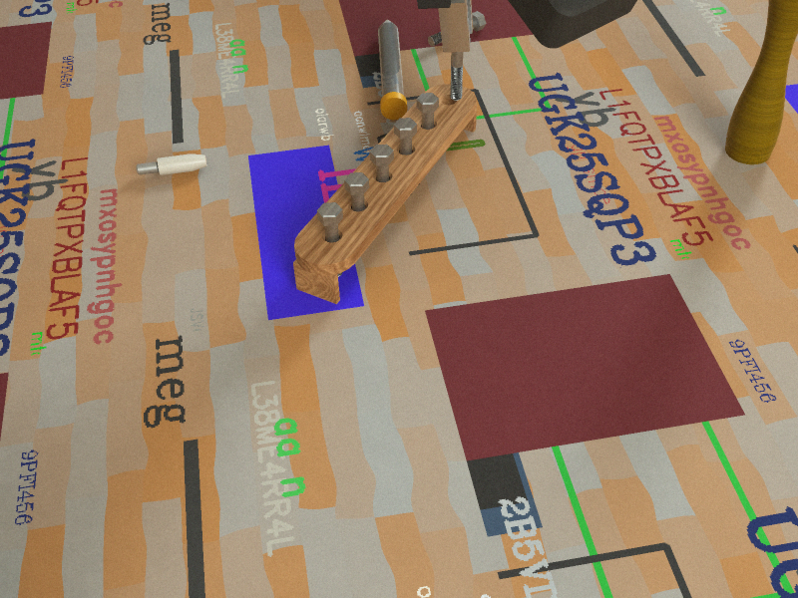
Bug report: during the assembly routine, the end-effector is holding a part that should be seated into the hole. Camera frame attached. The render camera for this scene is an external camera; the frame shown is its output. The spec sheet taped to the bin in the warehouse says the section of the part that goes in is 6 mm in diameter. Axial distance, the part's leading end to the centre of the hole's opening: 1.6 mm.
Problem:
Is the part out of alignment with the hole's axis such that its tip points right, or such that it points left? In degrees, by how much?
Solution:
0°
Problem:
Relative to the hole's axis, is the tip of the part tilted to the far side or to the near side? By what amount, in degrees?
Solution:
Far side, 1°
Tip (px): x=456, y=97
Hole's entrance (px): x=448, y=99
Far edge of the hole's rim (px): x=448, y=96
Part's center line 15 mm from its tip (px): x=456, y=71
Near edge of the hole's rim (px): x=448, y=103
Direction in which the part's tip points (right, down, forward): [0.03, 0.69, 0.73]
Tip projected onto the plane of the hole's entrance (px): x=456, y=100
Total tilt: 1°
